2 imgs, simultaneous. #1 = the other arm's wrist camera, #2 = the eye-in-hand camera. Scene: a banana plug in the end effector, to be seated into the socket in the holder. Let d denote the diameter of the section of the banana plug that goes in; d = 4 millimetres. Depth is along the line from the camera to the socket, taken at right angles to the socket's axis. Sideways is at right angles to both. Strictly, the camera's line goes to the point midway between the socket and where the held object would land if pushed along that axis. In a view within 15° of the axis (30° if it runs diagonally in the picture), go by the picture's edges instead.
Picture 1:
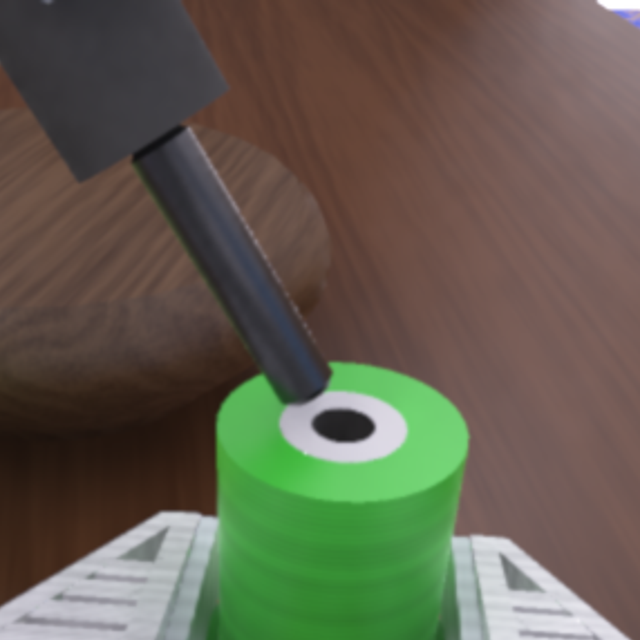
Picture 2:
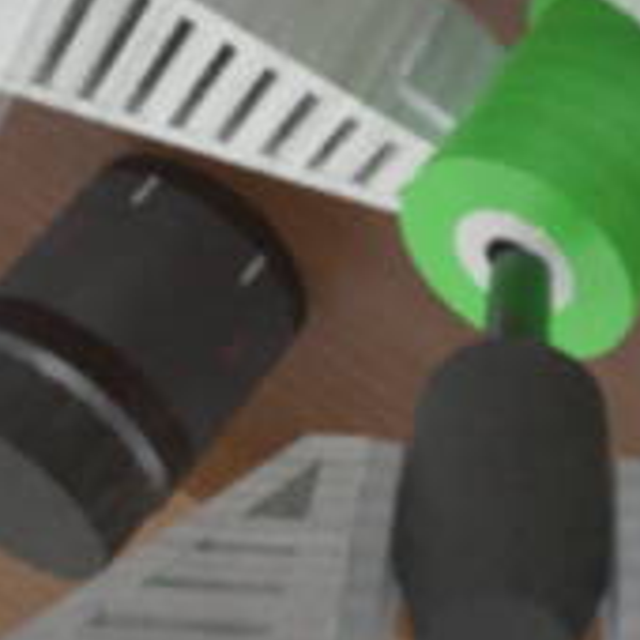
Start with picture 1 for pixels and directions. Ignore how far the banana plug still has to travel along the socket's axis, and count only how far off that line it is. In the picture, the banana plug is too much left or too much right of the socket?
Too much left
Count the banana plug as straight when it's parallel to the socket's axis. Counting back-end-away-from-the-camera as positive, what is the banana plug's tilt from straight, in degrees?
9.6 degrees
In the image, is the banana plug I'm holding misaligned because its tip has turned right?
Yes
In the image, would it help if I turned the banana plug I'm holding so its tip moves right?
No
